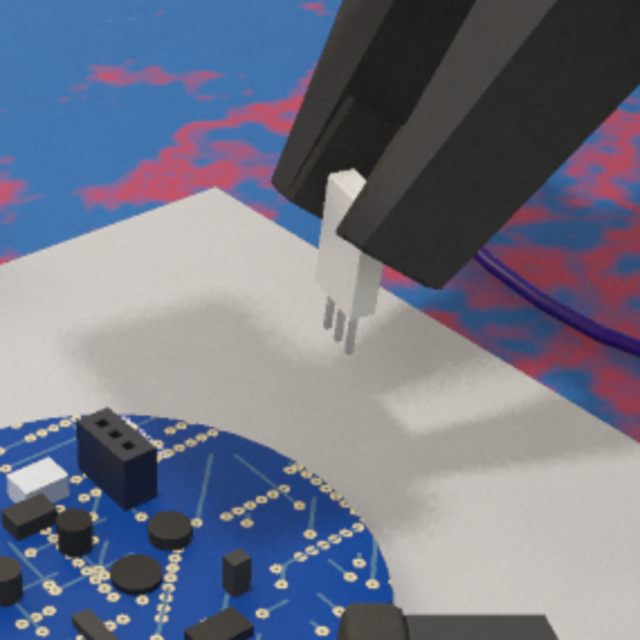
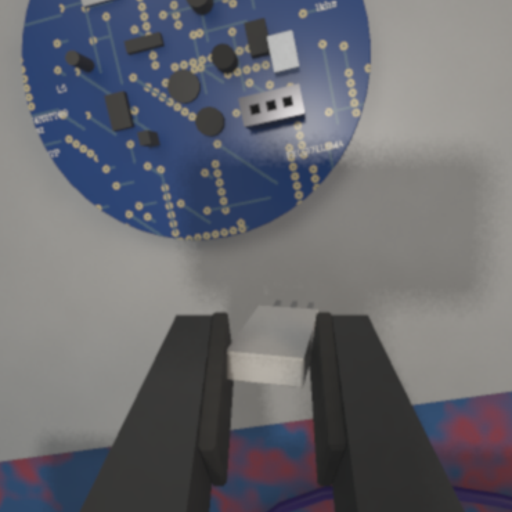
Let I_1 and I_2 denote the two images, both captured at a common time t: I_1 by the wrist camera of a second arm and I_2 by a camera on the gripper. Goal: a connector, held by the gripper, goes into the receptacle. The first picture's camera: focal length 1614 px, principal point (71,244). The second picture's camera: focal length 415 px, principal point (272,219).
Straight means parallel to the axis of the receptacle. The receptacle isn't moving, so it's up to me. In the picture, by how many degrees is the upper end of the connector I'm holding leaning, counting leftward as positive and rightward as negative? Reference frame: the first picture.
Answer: -4°
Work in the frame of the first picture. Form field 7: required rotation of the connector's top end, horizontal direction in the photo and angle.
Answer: Left, 4°
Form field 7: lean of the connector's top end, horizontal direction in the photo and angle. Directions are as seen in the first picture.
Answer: Right, 4°
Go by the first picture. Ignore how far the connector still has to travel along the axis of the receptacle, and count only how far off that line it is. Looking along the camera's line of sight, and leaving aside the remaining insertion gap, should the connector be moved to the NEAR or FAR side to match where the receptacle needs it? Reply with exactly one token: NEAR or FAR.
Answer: NEAR
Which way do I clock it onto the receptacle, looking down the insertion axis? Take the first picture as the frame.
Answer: Counterclockwise
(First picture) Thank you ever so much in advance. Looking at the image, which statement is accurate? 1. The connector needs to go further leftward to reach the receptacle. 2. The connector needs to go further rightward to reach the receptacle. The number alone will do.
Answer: 1
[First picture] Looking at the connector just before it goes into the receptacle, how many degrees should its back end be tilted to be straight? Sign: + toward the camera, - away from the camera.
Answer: -5°
